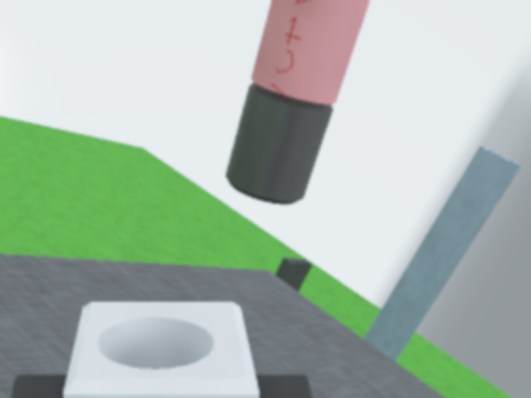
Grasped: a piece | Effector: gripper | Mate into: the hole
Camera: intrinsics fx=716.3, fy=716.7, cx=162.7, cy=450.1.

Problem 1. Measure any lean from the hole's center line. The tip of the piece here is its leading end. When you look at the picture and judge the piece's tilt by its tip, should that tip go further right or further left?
The tip should go further right.
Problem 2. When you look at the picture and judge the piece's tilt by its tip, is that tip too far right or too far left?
The tip is too far left.
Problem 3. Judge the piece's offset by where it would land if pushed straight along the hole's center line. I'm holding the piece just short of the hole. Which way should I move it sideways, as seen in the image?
Left.
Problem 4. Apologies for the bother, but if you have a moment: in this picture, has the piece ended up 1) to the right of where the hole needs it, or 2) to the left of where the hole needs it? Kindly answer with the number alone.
1
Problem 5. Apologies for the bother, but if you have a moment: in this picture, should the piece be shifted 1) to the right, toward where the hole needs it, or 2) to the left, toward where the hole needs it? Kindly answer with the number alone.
2
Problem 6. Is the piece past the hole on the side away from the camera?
Yes
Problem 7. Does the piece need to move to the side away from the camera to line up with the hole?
No
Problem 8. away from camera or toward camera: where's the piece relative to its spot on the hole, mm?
away from camera, 22.5 mm
